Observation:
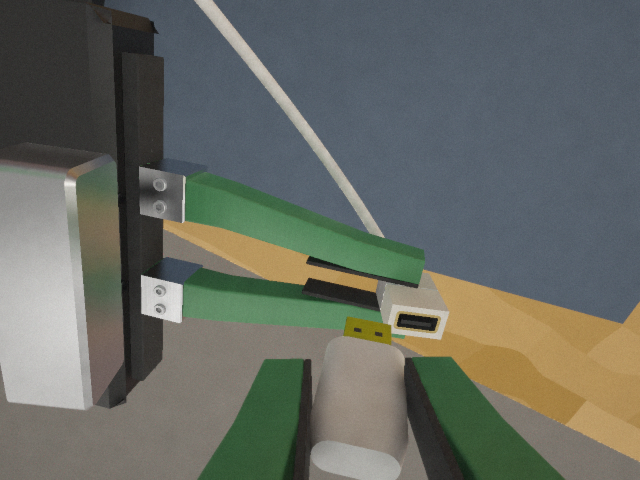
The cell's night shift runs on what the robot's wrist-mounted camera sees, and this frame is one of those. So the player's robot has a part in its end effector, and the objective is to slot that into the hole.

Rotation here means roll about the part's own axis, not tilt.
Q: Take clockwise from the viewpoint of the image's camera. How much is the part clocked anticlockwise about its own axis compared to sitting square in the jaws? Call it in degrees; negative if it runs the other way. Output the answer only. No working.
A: -8
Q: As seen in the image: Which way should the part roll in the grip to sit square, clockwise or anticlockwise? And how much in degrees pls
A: 8° anticlockwise
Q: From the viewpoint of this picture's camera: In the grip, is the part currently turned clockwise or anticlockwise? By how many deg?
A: 8° clockwise
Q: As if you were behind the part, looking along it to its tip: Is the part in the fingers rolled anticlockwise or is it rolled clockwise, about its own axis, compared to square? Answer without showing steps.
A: Clockwise
